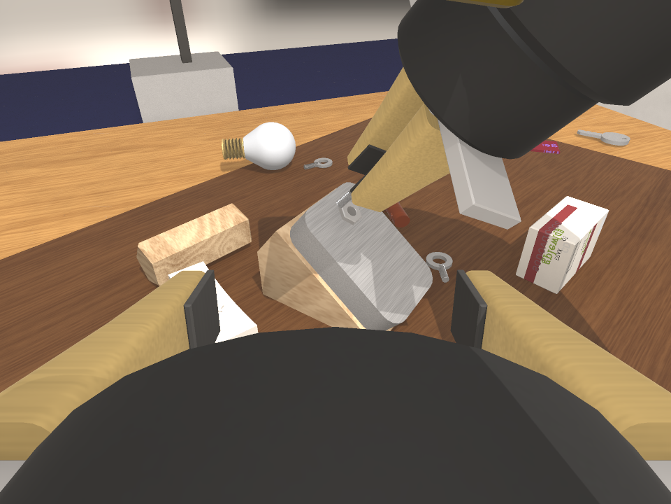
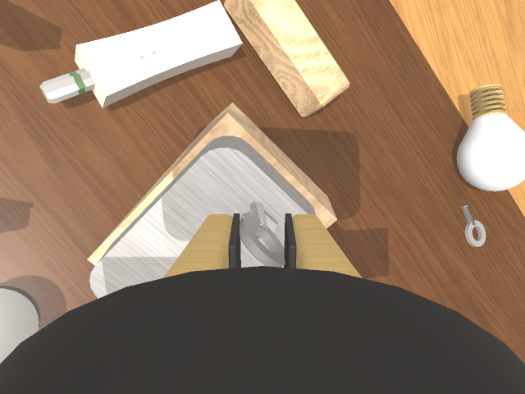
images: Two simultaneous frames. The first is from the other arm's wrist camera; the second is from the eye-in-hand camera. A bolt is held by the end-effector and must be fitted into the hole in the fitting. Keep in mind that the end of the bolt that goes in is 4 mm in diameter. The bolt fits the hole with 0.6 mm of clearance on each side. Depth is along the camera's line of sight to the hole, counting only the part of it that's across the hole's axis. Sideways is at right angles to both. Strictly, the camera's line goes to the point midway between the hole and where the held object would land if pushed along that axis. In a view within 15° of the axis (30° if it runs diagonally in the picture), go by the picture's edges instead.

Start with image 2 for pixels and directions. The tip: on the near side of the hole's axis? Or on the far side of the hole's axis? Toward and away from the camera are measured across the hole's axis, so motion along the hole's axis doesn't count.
Near side

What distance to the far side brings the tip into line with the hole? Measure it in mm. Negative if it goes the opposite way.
8.6

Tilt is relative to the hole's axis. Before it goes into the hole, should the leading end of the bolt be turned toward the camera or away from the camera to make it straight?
away

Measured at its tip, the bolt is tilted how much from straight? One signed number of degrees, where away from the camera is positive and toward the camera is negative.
-7.7°
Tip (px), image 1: (339, 204)
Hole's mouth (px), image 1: (352, 211)
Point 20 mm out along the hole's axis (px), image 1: (376, 188)
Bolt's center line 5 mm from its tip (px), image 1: (346, 198)
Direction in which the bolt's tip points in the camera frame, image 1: [-0.62, 0.49, 0.62]
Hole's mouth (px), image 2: (257, 231)
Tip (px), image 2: (256, 206)
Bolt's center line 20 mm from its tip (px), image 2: (263, 248)
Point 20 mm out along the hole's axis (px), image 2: (256, 266)
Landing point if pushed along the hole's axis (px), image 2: (256, 203)
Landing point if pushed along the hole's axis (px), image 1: (336, 207)
